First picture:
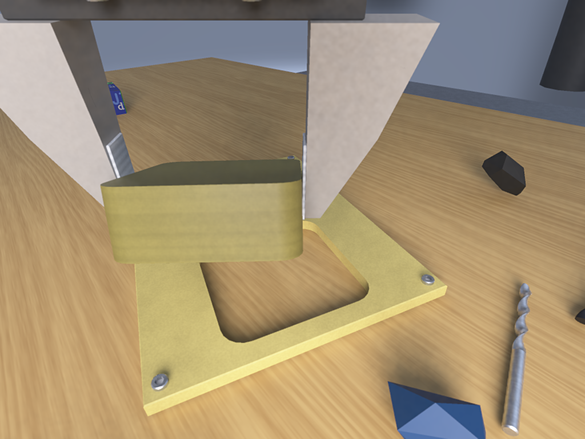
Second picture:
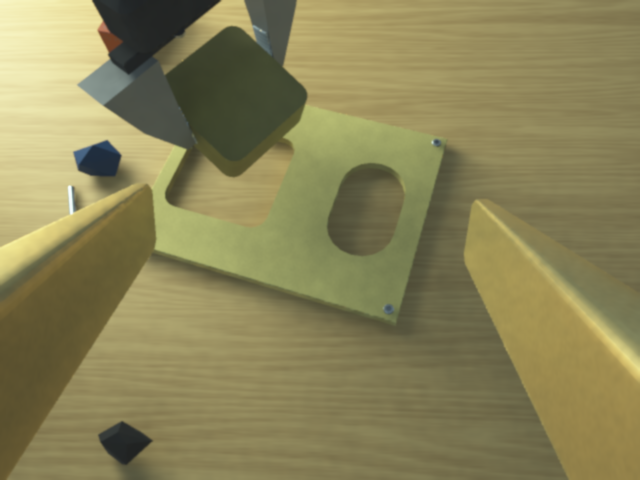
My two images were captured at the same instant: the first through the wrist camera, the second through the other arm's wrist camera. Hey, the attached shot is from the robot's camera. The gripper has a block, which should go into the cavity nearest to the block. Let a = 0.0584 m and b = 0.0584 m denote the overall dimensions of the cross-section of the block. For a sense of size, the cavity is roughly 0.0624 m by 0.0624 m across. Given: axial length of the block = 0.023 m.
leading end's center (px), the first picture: (224, 230)
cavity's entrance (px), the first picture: (277, 268)
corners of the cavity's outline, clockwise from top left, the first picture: (194, 248), (310, 217), (378, 293), (226, 350)
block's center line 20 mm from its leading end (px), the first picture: (219, 177)
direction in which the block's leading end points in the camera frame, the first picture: [0.02, 0.96, 0.28]
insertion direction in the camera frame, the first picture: [0.03, 0.83, 0.55]
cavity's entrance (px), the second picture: (230, 171)
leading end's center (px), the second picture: (232, 111)
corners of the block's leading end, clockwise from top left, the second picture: (154, 108), (232, 45), (306, 115), (232, 182)
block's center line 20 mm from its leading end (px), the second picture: (233, 93)
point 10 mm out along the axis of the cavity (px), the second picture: (227, 161)
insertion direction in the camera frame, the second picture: [0.04, 0.43, 0.90]
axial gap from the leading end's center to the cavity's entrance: 28.3 mm
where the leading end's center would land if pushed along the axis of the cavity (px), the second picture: (241, 142)
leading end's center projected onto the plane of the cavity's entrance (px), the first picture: (233, 285)

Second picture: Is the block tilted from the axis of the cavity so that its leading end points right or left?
left

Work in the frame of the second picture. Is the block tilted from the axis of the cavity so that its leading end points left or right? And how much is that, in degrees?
left, 8 deg

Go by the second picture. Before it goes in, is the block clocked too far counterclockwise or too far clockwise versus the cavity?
clockwise

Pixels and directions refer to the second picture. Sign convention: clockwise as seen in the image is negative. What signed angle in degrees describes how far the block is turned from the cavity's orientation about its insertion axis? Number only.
-24

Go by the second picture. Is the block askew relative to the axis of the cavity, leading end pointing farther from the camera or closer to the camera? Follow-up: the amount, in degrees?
farther, 15 deg

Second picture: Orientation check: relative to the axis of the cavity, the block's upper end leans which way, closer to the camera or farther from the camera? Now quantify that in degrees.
closer, 15 deg

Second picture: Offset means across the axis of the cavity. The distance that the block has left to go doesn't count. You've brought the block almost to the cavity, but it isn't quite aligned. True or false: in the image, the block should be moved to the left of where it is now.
True

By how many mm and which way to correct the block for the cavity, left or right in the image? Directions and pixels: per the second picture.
10.9 mm left

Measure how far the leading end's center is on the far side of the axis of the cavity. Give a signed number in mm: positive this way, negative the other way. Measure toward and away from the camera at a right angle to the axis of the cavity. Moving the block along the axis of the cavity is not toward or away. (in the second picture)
+17.7

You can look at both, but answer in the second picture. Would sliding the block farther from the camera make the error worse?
Yes

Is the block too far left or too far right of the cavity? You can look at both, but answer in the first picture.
left

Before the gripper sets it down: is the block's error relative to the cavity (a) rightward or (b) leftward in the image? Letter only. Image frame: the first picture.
b
